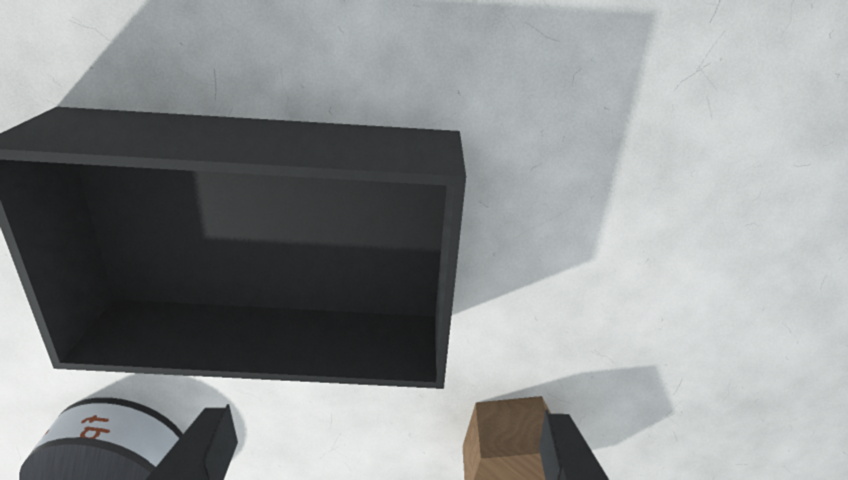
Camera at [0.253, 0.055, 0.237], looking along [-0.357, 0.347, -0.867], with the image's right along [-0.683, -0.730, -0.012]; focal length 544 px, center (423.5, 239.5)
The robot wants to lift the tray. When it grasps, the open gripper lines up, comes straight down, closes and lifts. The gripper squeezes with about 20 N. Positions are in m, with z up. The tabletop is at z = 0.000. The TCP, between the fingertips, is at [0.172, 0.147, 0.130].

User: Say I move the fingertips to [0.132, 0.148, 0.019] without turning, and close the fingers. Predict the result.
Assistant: It's held firmly, and lifts cleanly.

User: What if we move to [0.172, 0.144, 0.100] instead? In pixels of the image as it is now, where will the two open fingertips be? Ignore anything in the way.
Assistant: [267, 347] and [531, 352]

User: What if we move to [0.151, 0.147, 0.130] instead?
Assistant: [291, 460] and [585, 465]

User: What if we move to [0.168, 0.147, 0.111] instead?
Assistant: [264, 382] and [538, 387]

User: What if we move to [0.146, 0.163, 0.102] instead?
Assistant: [290, 421] and [535, 426]
